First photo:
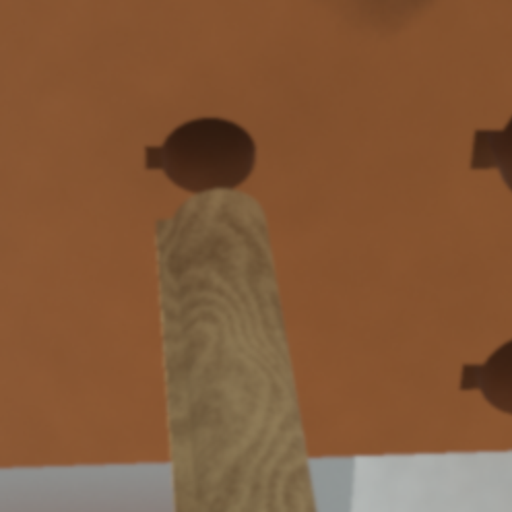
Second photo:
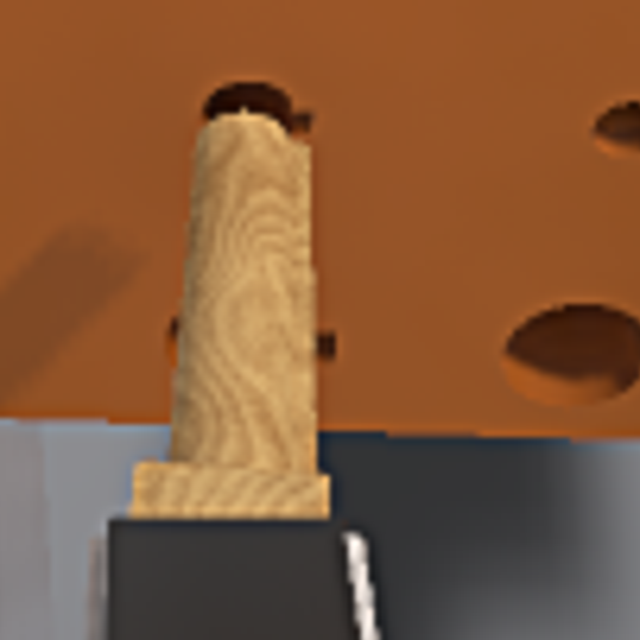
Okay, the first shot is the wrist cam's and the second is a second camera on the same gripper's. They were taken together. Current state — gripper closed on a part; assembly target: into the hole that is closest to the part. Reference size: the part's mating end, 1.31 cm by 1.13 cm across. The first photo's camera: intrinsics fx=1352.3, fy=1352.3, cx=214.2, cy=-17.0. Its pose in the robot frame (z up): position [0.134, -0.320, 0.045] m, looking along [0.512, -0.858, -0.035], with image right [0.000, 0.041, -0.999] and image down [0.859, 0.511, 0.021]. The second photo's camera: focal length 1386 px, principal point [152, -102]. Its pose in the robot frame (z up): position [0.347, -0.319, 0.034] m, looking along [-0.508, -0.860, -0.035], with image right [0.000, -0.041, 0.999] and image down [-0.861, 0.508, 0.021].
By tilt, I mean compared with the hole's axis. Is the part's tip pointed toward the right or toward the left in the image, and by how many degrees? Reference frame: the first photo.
Toward the left, 2°
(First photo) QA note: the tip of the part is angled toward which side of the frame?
Left
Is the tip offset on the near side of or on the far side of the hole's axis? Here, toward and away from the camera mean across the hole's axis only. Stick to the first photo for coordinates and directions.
Far side
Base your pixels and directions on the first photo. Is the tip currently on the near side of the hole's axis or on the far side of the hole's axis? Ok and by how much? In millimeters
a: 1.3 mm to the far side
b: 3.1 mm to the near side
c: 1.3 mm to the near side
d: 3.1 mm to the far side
d
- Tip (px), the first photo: [218, 226]
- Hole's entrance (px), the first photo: [208, 156]
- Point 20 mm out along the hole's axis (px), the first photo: [215, 269]
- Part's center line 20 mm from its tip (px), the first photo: [234, 352]
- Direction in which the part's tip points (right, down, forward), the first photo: [-0.08, -0.51, 0.86]
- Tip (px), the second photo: [243, 150]
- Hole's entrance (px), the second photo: [248, 119]
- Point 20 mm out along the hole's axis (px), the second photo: [252, 237]
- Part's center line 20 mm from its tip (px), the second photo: [238, 279]
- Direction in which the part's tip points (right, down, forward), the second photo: [0.08, -0.50, 0.86]
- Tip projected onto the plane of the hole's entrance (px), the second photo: [242, 99]
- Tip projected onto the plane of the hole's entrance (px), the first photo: [215, 176]
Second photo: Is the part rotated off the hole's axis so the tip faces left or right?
Right
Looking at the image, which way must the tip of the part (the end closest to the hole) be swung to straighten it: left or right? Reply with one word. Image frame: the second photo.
left
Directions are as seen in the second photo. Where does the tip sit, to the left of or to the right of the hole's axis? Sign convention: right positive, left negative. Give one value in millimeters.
-0.7
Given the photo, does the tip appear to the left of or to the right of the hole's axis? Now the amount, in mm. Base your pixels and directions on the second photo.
0.7 mm left
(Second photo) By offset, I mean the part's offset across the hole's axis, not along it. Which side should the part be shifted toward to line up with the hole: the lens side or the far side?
the far side
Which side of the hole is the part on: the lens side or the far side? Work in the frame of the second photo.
the lens side
